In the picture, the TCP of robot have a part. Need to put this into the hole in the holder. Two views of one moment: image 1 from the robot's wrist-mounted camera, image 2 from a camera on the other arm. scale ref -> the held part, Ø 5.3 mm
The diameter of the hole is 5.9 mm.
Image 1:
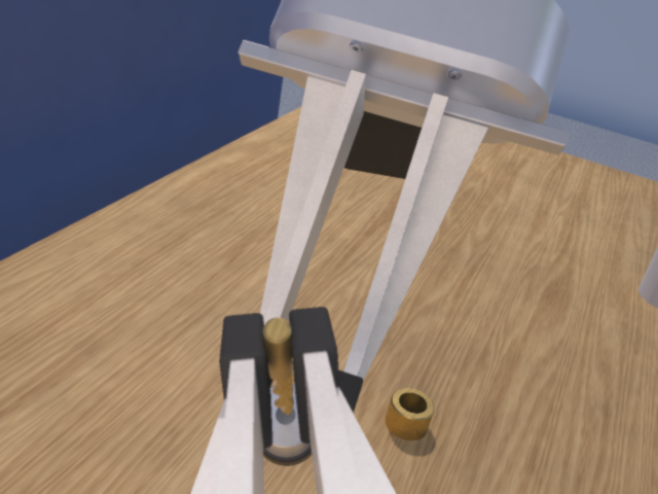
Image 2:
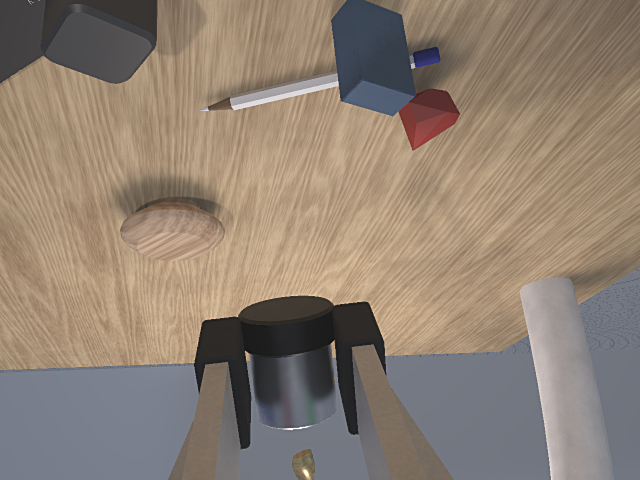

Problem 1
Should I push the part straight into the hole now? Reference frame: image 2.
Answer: Yes. It's lined up and straight, so guide it straight in.
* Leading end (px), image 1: (284, 406)
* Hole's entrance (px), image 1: (285, 414)
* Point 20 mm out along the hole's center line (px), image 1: (283, 397)
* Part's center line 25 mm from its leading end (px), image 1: (282, 382)
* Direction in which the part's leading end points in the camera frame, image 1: [-0.04, 0.45, 0.89]
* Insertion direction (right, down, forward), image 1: [-0.03, 0.45, 0.89]
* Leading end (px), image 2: (302, 453)
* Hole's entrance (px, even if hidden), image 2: (297, 411)
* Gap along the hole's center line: 10.4 mm
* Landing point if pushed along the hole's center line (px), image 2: (297, 411)
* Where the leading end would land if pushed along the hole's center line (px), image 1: (285, 414)
